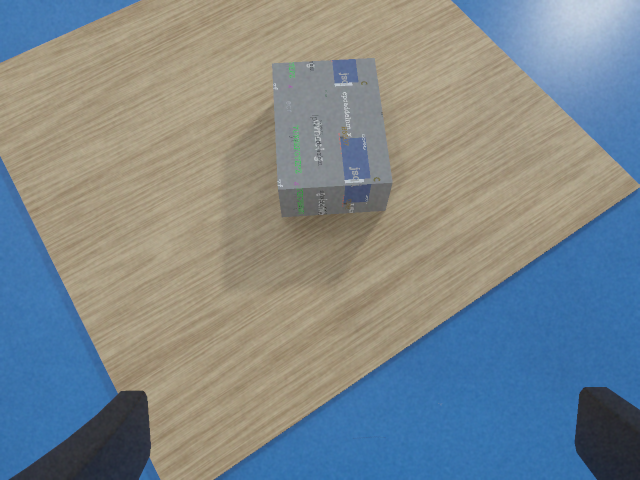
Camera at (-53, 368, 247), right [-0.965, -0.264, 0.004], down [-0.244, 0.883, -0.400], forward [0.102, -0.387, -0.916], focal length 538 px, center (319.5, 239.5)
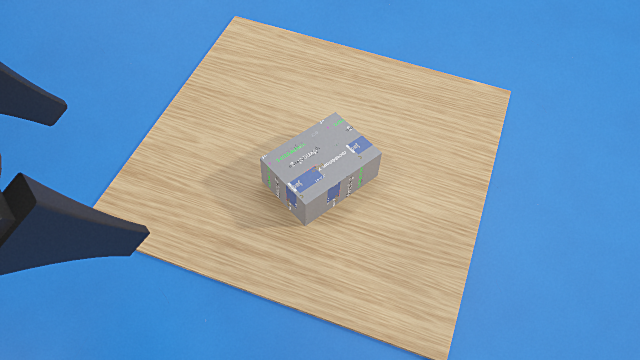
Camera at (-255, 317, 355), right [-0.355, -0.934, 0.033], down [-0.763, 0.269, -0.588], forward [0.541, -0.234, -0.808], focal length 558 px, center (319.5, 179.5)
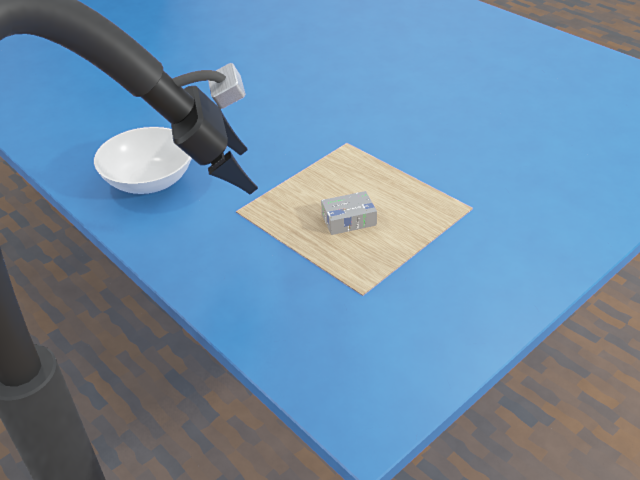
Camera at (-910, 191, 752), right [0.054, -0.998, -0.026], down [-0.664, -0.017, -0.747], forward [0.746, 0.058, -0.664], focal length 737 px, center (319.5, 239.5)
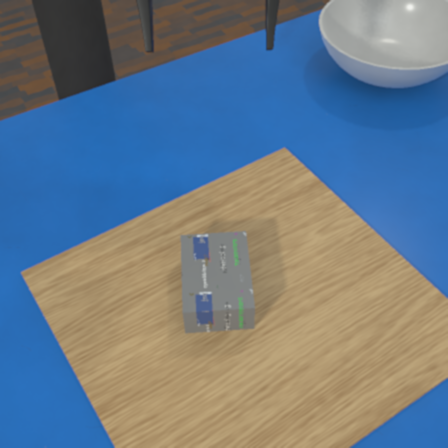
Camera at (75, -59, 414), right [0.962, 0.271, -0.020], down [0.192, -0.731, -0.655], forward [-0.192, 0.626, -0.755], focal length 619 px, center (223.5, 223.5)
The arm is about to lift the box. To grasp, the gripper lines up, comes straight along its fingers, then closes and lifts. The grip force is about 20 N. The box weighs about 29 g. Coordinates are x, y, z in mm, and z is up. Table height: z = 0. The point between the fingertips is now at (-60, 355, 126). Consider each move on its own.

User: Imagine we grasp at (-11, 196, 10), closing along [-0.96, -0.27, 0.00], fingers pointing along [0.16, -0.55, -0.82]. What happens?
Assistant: It's held firmly, and lifts cleanly.

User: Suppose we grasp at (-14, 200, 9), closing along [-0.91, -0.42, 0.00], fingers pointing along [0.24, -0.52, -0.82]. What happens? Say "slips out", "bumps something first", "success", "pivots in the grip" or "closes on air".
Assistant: success

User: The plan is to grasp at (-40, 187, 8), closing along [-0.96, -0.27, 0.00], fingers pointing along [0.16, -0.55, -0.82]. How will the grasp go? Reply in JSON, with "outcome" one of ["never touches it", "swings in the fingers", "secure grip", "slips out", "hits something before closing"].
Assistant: {"outcome": "hits something before closing"}
